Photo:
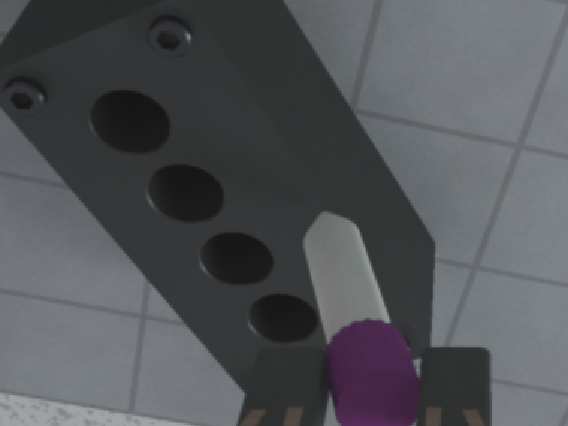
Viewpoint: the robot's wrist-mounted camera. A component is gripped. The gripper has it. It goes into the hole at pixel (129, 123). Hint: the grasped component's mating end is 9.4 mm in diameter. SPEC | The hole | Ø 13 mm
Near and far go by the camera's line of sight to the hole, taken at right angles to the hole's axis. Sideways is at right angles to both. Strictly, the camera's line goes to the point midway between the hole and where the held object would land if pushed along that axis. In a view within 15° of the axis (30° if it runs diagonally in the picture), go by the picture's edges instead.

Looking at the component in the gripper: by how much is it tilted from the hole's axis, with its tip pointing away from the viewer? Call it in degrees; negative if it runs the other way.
16
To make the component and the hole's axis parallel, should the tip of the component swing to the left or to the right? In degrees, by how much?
10 degrees right
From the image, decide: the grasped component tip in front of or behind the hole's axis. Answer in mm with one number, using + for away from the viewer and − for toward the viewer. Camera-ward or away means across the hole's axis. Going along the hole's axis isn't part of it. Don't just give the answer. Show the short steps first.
Tip at x=325, y=217, hole at x=129, y=123
Gap along the axis ≈ 2.8 mm
Pushed straight in, it lands at x=327, y=207
Its miss has a component of 28.8 px away from the viewer
Scale that way ≈ 4.55 px/mm
Offset = 28.8 / 4.55 = 6.3 mm
Answer: 6.3
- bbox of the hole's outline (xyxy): [89, 90, 169, 154]
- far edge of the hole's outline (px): x=123, y=152
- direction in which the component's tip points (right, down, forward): [-0.26, -0.38, 0.89]
